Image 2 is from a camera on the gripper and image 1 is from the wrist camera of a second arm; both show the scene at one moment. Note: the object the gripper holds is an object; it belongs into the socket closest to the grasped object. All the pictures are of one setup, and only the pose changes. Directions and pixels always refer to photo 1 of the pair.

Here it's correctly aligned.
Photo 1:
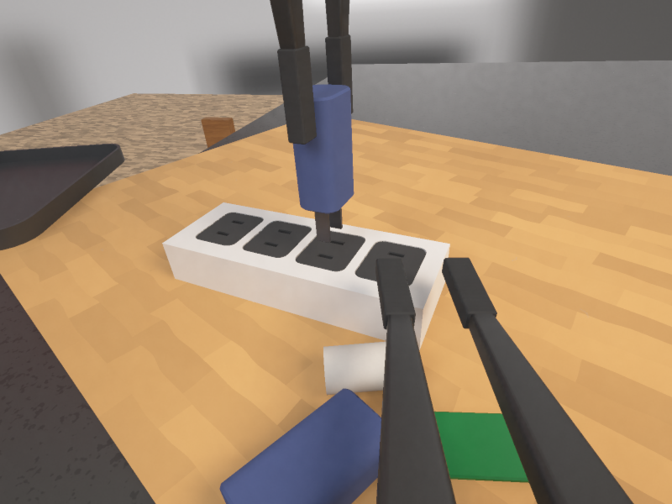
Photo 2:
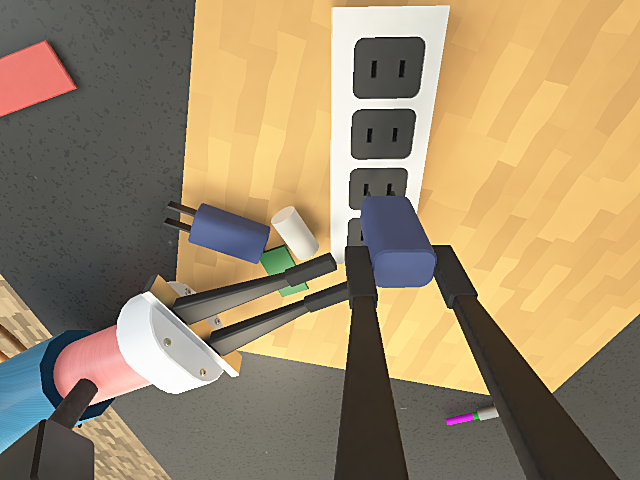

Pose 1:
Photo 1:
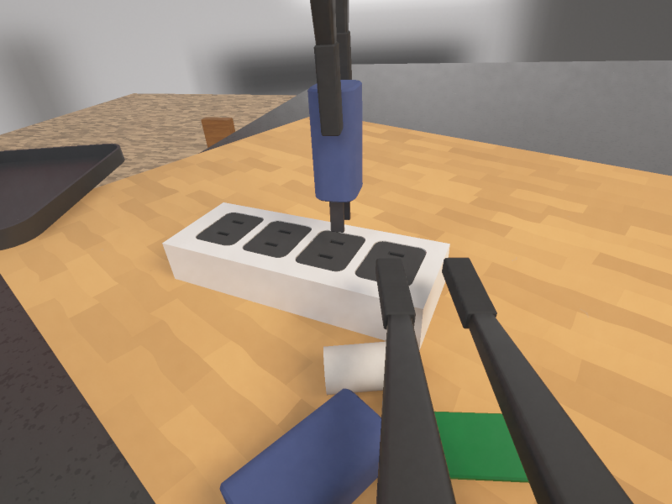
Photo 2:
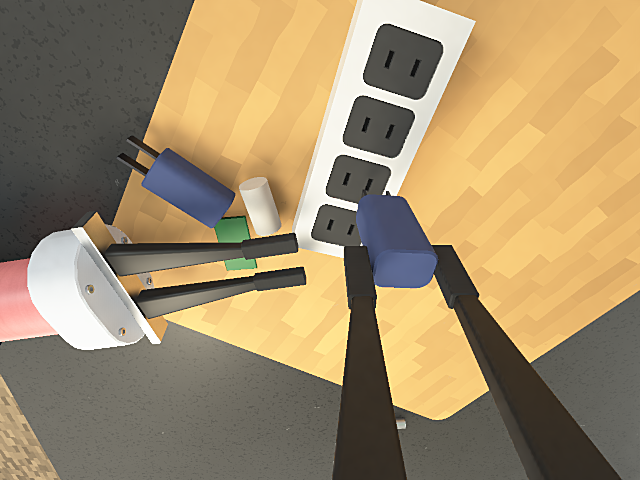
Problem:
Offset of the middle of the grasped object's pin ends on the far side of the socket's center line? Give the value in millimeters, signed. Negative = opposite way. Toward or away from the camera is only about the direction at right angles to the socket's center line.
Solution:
7

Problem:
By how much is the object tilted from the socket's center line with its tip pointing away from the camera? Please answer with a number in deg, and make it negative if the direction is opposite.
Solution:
-2

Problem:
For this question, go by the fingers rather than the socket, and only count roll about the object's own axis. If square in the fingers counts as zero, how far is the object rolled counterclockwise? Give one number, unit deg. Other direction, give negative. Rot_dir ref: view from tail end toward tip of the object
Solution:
-6
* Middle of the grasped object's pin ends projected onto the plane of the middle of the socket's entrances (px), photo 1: (341, 240)
